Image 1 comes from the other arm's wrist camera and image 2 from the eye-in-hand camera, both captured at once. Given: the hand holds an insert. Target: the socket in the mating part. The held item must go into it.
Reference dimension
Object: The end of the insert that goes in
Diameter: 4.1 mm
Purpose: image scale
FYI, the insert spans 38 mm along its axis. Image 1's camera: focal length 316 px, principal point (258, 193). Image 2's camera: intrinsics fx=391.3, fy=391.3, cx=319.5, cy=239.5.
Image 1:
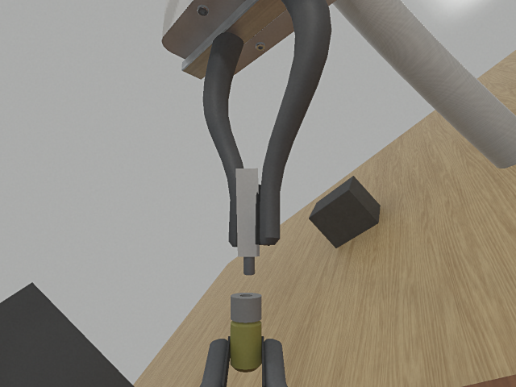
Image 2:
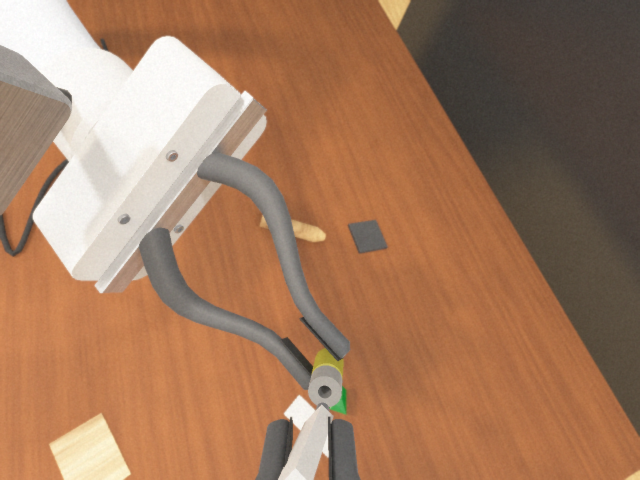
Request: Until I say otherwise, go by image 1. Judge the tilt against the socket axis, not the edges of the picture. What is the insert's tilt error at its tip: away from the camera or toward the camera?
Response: The tip is off by 8° away from the camera.
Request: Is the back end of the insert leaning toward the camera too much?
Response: Yes
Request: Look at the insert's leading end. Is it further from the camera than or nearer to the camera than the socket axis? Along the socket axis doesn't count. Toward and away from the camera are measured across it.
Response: Further
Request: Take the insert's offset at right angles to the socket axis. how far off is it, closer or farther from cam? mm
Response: farther, 0.9 mm
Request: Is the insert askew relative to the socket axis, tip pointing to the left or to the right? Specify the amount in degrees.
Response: Right, 1°
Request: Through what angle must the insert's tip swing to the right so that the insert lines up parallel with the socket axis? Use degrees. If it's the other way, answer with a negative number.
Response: -1
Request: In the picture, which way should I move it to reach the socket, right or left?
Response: left
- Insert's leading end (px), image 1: (249, 273)
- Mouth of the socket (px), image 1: (246, 295)
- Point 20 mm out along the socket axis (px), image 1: (246, 238)
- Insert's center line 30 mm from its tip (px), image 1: (247, 190)
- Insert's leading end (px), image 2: (323, 408)
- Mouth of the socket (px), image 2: (324, 392)
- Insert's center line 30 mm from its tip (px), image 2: (300, 466)
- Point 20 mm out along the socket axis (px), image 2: (319, 429)
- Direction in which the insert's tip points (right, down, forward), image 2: [0.18, -0.03, 0.98]
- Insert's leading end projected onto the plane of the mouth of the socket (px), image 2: (324, 396)
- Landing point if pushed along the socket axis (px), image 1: (249, 295)
